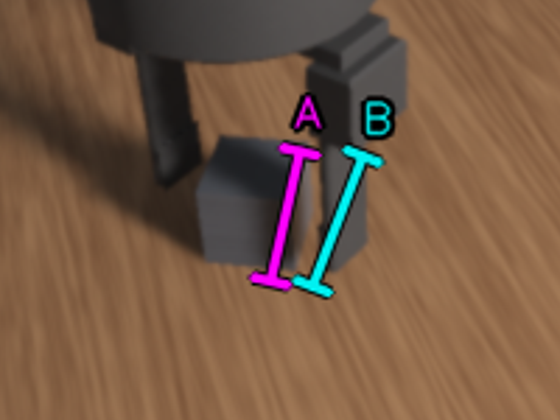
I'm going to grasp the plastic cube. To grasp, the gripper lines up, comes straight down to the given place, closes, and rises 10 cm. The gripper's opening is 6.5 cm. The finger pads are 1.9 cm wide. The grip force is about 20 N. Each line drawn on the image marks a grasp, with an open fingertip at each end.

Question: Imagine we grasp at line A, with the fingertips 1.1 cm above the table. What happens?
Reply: It's held firmly, and lifts cleanly.
